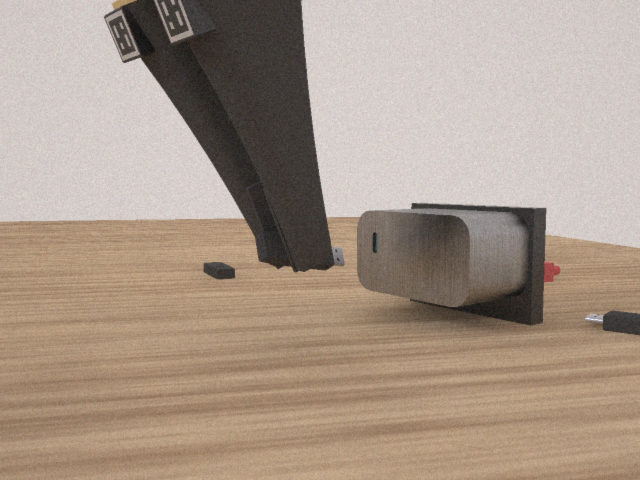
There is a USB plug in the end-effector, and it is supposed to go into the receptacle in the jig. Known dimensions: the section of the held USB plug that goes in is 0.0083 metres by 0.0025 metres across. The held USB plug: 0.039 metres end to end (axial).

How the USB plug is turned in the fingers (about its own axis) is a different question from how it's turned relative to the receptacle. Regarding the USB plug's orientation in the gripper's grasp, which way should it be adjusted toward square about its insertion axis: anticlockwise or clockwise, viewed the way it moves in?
Clockwise

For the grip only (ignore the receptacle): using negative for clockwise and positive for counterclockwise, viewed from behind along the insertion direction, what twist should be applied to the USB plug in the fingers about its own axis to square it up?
-30°

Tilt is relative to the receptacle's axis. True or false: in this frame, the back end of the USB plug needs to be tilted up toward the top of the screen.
False

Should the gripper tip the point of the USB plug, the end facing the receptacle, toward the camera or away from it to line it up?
Toward the camera

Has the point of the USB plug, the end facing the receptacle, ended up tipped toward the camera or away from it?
Away from it

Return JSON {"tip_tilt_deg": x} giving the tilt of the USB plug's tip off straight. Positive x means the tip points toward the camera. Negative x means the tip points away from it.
{"tip_tilt_deg": -2}

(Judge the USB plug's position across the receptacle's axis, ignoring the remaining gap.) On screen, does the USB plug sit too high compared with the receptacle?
No

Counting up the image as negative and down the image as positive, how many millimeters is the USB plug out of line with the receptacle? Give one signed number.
+5 mm

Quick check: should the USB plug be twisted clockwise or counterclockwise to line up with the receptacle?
clockwise

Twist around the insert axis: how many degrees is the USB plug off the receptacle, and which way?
30°, counterclockwise
